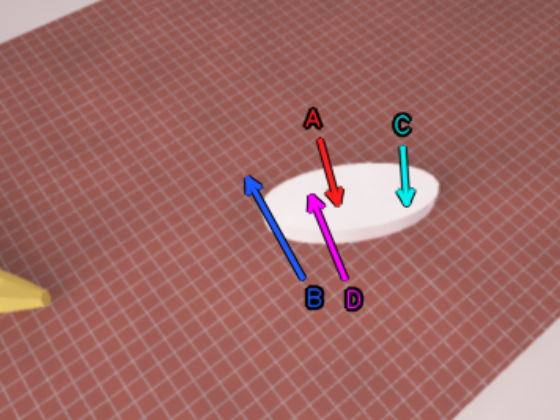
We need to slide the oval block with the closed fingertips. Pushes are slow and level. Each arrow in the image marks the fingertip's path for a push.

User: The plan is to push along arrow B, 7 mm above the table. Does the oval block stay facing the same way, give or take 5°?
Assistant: No
